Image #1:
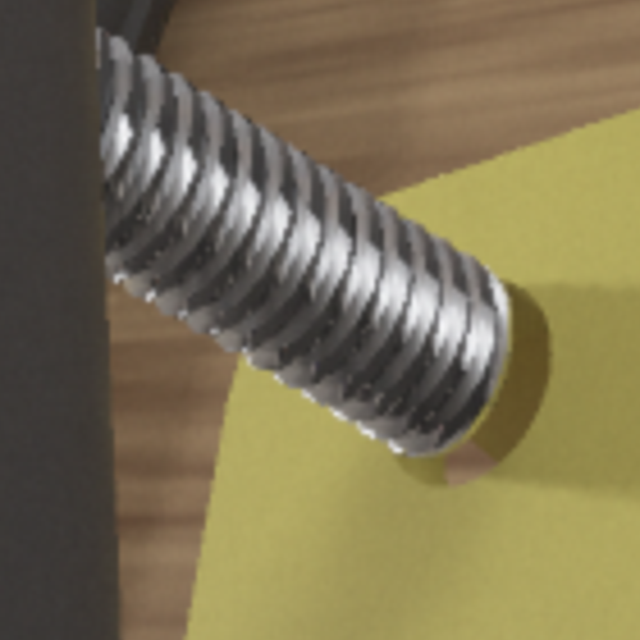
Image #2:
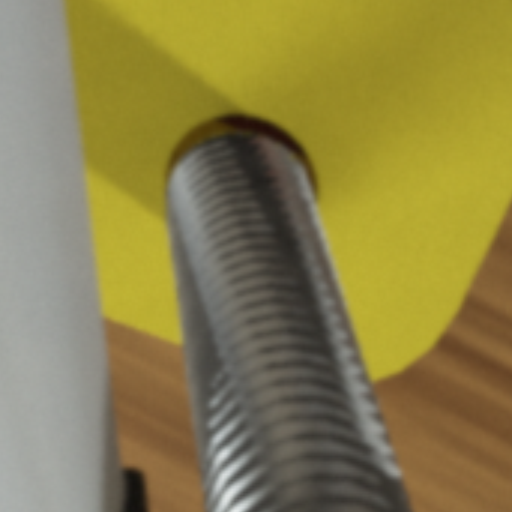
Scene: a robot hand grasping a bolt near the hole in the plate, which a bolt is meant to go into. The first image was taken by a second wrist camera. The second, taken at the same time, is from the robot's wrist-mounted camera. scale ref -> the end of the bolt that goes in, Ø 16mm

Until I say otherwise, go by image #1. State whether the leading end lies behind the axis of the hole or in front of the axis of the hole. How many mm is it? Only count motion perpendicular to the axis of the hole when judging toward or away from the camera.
In front, 0.1 mm
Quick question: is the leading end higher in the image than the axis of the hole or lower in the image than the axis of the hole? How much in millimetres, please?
Higher, 0.3 mm
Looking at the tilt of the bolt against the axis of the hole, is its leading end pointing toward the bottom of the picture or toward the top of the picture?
Up
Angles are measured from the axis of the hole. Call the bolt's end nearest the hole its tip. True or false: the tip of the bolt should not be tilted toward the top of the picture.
True
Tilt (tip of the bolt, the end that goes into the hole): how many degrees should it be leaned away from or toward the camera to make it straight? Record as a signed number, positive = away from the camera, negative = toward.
3.6°
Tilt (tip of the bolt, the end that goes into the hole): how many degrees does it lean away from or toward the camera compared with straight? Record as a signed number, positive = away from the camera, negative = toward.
-3.6°
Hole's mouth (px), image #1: (465, 379)
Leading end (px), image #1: (449, 360)
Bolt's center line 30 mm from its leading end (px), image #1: (155, 183)
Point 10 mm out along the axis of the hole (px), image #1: (384, 310)
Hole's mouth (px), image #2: (241, 191)
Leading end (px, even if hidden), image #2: (237, 199)
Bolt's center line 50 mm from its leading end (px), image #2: (287, 422)
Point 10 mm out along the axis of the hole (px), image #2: (235, 227)
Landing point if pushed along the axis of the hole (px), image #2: (238, 191)
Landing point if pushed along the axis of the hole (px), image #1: (468, 377)
